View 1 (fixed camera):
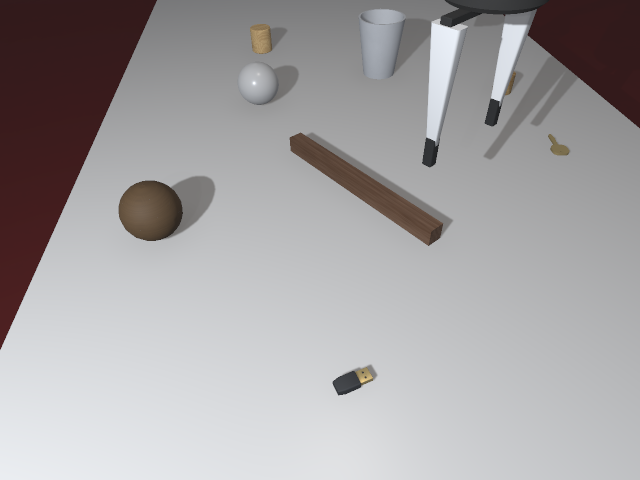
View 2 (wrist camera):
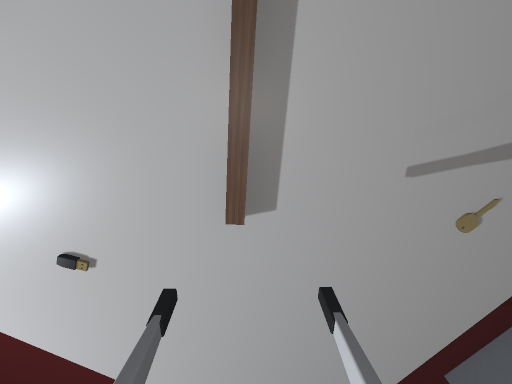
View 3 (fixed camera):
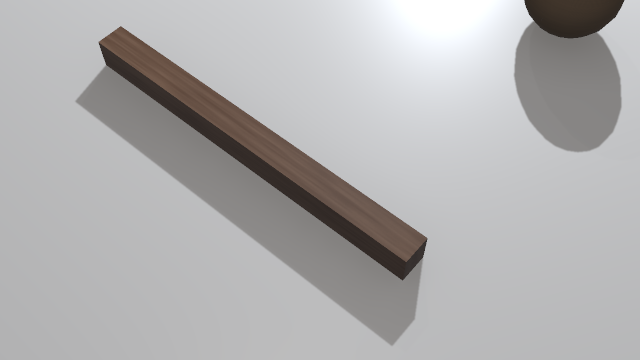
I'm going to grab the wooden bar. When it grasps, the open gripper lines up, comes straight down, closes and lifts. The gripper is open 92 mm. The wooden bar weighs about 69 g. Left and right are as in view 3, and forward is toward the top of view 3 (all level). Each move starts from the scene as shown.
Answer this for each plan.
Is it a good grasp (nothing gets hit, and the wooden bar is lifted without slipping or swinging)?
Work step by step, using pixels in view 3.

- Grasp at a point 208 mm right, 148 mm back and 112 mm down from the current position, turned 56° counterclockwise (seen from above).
Open fingertips: [390, 186] and [452, 319]
Their height above the table: 11 mm
Way in: clear.
The fingers overlap it by 12 mm from their tips.
They meet a corner or a slope.
That's too steep for friction to hold.
Answer: No.

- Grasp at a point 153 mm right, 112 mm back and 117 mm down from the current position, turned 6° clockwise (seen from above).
Open fingertips: [269, 248] and [372, 154]
Their height above the table: 6 mm
Way in: clear.
The fingers overlap it by 17 mm from their tips.
Width at the pads: 20 mm
Once gripped, the pads press on it head-on.
Weight: about 69 g
Center of mass: [249, 142], 61 mm horizontally from the middle of where it's gripped
The pads can hold that.
Answer: Yes.

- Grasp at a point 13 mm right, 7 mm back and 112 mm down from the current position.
Open fingertips: [66, 108] and [164, 27]
Their height above the table: 11 mm
Way in: clear.
The fingers overlap it by 12 mm from their tips.
Width at the pads: 19 mm
Once gripped, the pads press on it head-on.
Weight: about 69 g
Center of mass: [249, 142], 114 mm horizontally from the middle of where it's gripped
The pads can hold that.
Answer: Yes.

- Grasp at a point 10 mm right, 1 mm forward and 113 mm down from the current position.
Open fingertips: [64, 100] and [161, 21]
Their height above the table: 10 mm
Way in: clear.
The fingers overlap it by 13 mm from their tips.
Width at the pads: 19 mm
Once gripped, the pads press on it head-on.
Weight: about 69 g
Center of mass: [249, 142], 121 mm horizontally from the middle of where it's gripped
The pads can hold that.
Answer: Yes.

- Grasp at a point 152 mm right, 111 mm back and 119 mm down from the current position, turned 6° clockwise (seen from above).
Open fingertips: [268, 249] and [371, 155]
Their height above the table: 4 mm
Way in: clear.
The fingers overlap it by 18 mm from their tips.
Width at the pads: 19 mm
Once gripped, the pads press on it head-on.
Weight: about 69 g
Center of mass: [249, 142], 61 mm horizontally from the middle of where it's gripped
The pads can hold that.
Answer: Yes.
